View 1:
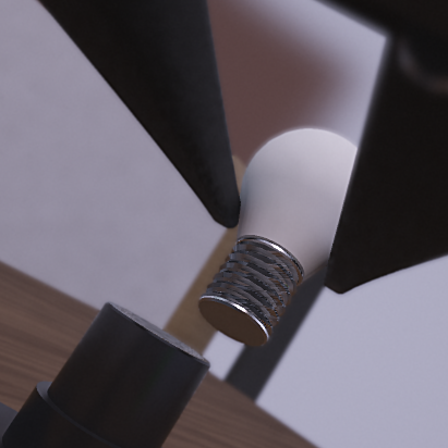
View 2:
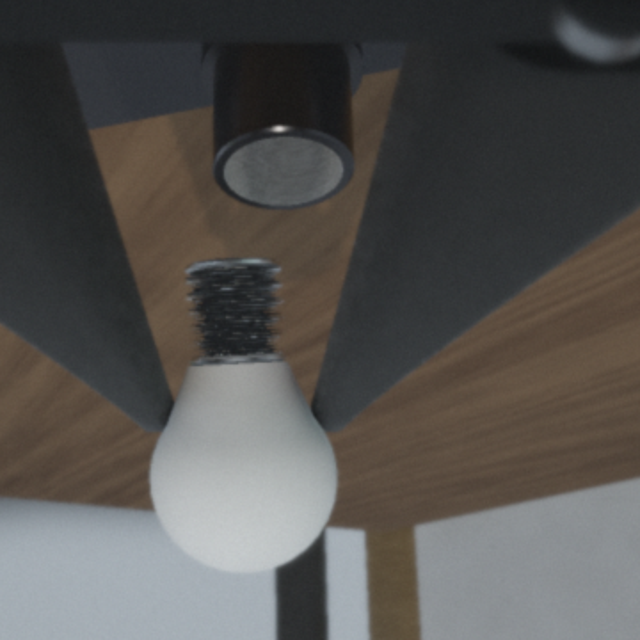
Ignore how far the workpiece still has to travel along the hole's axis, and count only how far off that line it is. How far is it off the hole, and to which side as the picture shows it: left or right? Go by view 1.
11 mm to the right
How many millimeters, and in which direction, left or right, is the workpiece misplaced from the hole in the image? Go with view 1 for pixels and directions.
11 mm, right
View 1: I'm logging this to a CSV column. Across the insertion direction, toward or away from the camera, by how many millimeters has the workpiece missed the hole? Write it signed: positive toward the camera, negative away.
-13
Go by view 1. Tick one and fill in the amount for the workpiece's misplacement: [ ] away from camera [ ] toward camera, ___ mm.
Away from camera, 13 mm
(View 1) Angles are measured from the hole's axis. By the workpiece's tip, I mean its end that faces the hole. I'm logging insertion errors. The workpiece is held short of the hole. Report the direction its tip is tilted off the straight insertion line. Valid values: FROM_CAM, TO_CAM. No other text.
TO_CAM
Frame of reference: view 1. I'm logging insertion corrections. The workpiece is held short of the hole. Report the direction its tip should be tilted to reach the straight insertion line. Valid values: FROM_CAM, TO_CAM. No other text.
FROM_CAM
